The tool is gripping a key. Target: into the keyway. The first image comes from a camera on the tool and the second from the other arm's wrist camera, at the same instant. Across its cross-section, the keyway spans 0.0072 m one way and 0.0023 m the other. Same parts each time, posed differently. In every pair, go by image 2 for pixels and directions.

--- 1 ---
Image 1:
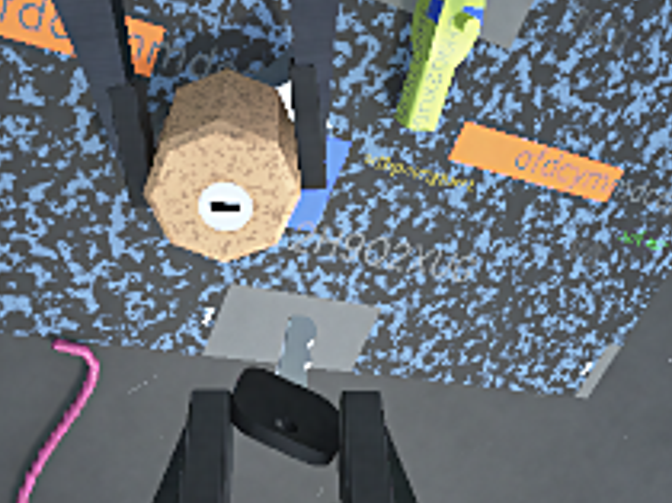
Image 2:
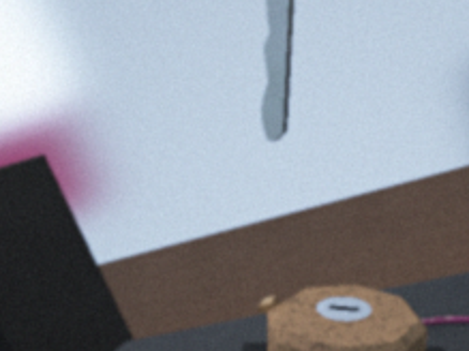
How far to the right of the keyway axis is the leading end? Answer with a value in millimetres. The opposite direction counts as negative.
-17
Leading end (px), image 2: (272, 140)
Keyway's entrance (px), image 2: (344, 308)
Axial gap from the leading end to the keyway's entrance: 37 mm

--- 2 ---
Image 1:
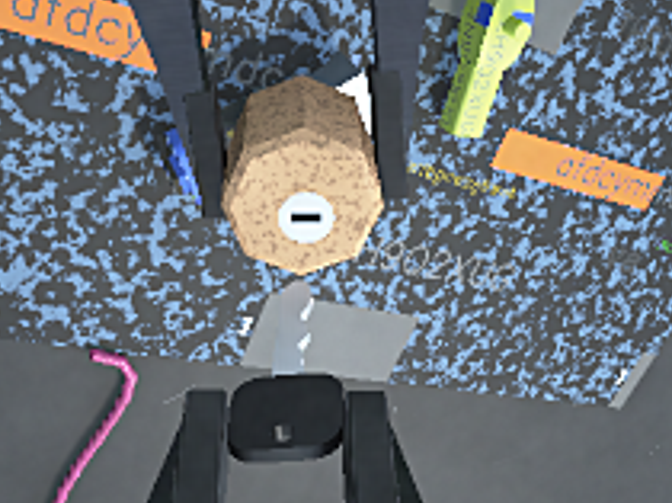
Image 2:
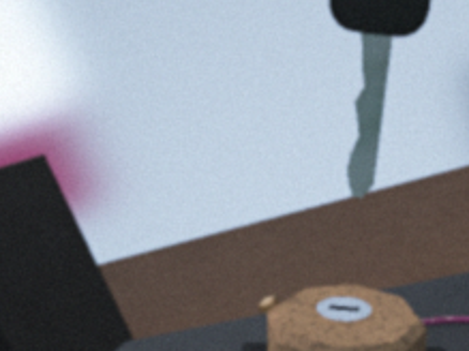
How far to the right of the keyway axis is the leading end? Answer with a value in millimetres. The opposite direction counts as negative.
2
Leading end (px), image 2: (356, 195)
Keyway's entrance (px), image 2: (344, 308)
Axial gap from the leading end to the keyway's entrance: 27 mm

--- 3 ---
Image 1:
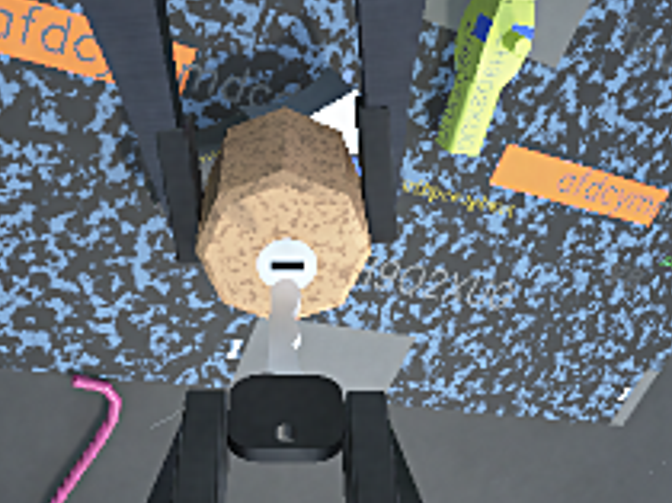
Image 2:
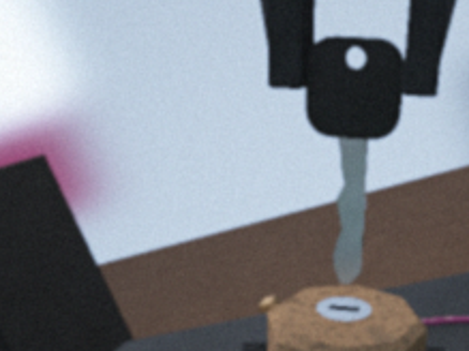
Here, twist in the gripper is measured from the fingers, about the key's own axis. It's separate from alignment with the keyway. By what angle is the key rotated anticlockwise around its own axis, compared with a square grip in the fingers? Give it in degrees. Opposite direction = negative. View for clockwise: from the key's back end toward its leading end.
0
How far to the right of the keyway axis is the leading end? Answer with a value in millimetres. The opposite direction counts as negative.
0
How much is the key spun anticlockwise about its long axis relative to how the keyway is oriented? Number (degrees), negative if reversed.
0
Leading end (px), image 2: (345, 282)
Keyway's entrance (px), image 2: (344, 308)
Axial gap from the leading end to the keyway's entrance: 7 mm

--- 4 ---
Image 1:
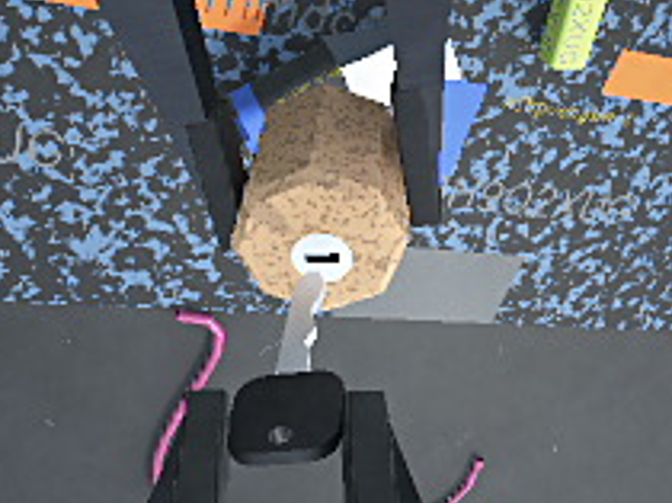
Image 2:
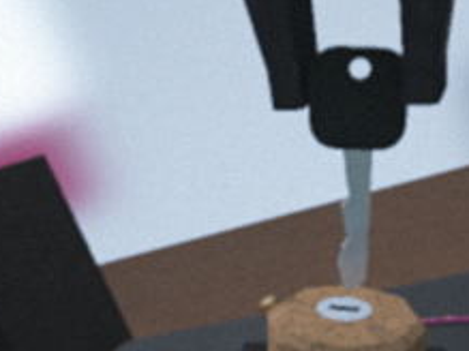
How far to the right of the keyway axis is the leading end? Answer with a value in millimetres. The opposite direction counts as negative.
1
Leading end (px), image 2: (350, 288)
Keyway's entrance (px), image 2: (344, 308)
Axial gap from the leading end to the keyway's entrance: 5 mm

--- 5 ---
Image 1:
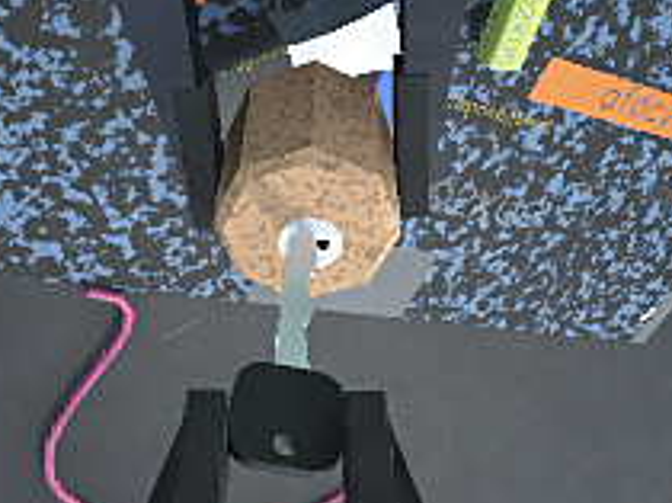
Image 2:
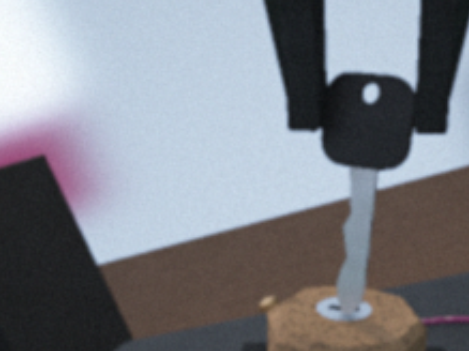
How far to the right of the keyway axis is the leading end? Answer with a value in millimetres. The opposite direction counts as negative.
1
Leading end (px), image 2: (347, 312)
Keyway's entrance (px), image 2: (344, 308)
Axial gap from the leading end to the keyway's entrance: 0 mm
